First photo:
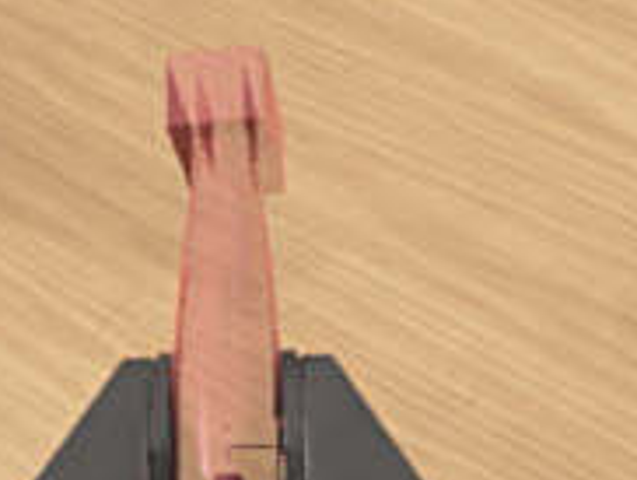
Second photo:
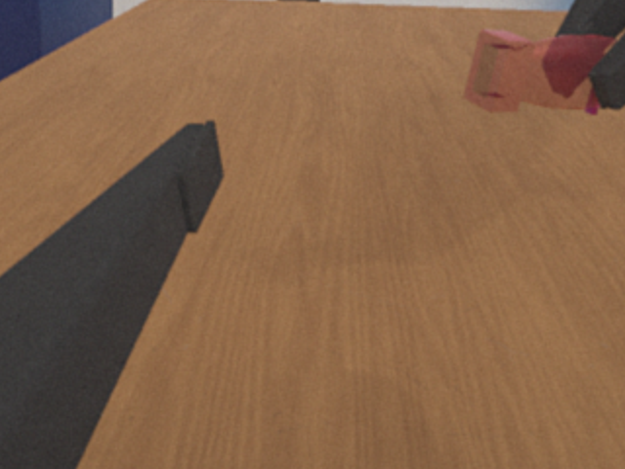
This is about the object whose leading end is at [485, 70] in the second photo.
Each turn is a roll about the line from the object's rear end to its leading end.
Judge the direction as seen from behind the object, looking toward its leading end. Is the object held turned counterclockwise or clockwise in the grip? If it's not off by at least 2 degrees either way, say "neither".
Counterclockwise
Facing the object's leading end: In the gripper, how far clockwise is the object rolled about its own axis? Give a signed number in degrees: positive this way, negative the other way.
7
